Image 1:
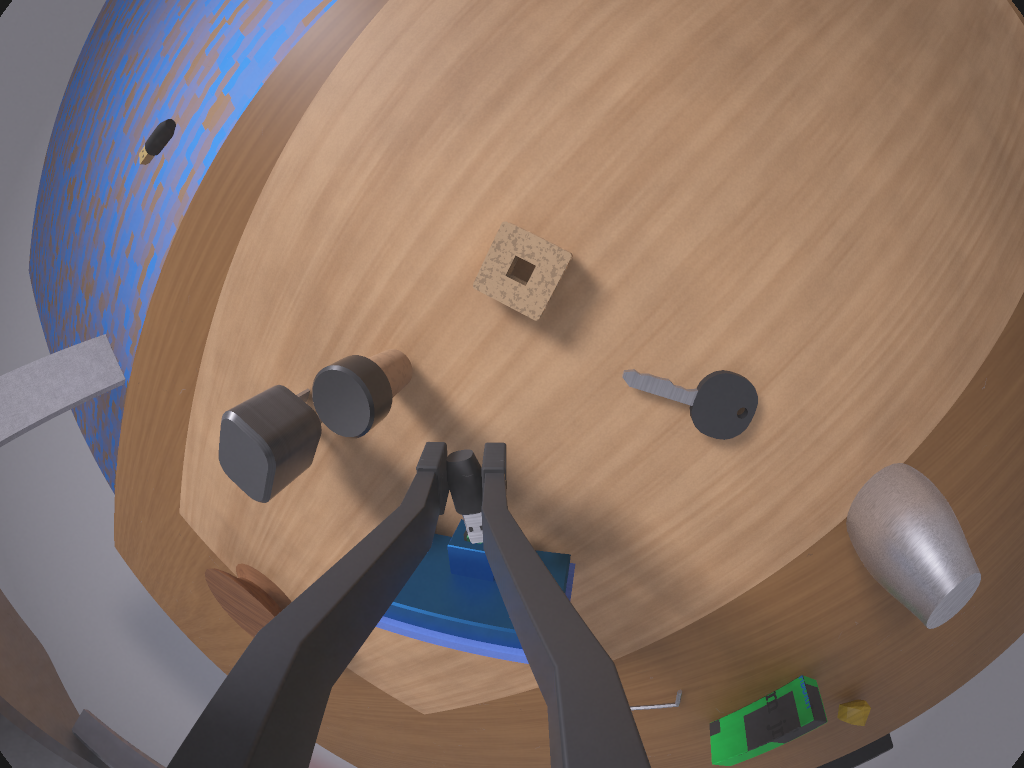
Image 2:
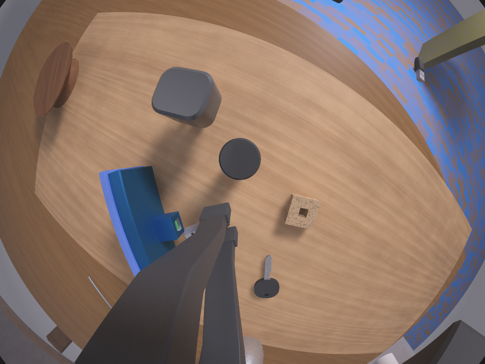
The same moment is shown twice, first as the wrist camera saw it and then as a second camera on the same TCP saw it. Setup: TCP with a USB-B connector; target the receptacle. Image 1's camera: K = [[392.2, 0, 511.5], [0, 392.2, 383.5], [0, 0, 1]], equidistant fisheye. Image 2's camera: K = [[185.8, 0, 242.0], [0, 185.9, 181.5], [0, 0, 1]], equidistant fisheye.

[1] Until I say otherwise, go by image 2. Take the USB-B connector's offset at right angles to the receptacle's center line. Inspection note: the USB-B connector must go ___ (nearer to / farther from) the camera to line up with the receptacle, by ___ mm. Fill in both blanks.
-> Farther from, 7.8 mm

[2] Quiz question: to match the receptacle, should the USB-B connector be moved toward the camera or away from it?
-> Away from it

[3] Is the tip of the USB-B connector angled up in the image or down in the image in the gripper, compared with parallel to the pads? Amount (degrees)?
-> Unclear from this view: somewhere between 7 deg up and 30 deg down. A closer look or another angle would help.

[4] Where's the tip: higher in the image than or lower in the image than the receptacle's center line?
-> Lower

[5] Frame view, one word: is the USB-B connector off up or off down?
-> down

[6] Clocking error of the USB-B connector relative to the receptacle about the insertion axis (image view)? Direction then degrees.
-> CCW 12 deg

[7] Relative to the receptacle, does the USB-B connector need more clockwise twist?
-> Yes.

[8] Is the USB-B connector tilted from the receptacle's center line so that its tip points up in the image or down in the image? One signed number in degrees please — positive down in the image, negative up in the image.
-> +13

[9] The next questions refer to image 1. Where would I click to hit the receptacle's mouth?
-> (475, 535)

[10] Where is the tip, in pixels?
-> (481, 536)

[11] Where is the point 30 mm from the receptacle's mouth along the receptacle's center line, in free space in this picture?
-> (471, 464)

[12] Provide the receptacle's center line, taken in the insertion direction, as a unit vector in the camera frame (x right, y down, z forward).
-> [0.00, 0.94, 0.34]

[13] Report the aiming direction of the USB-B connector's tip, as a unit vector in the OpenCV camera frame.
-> [0.19, 0.96, 0.23]

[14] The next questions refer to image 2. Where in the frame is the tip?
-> (187, 235)

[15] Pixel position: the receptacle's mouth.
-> (178, 224)

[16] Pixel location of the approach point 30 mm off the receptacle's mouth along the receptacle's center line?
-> (217, 217)

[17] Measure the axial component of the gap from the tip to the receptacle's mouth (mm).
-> 9.3 mm

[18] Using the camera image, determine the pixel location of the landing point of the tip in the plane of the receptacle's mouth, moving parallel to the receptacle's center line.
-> (175, 237)

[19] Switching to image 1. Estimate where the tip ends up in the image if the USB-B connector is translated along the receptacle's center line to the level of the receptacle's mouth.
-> (482, 556)

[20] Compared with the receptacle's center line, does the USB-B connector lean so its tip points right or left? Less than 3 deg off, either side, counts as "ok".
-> Right

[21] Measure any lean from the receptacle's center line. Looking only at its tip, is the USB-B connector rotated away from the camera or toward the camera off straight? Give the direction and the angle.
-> Toward the camera, 8°

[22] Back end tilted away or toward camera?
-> away
